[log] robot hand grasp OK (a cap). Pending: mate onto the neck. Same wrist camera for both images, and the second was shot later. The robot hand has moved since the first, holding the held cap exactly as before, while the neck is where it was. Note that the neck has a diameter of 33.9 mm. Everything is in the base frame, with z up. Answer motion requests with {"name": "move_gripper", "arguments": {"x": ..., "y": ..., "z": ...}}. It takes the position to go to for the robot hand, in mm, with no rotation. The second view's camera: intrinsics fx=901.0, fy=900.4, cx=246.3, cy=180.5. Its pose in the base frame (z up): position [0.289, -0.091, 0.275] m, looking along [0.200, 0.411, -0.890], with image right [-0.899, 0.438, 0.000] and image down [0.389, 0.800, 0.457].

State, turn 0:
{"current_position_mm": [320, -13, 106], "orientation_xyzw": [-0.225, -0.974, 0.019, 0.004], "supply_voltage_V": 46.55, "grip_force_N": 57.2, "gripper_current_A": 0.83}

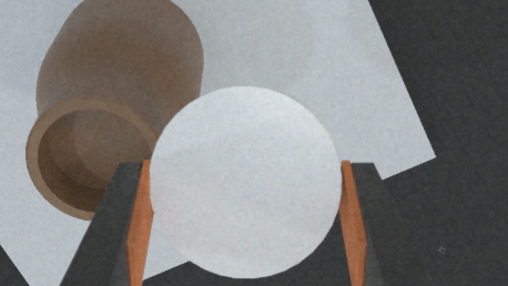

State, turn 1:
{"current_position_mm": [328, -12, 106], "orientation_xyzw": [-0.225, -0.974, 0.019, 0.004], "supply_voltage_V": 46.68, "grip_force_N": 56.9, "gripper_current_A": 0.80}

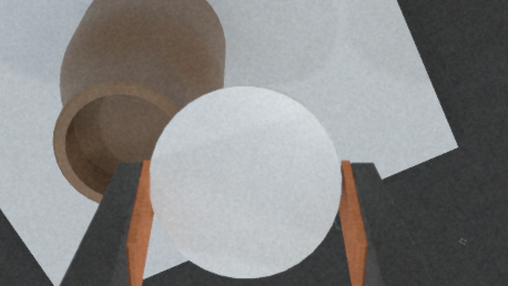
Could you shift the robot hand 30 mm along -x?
{"name": "move_gripper", "arguments": {"x": 298, "y": -12, "z": 106}}
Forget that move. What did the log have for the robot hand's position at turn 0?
[320, -13, 106]
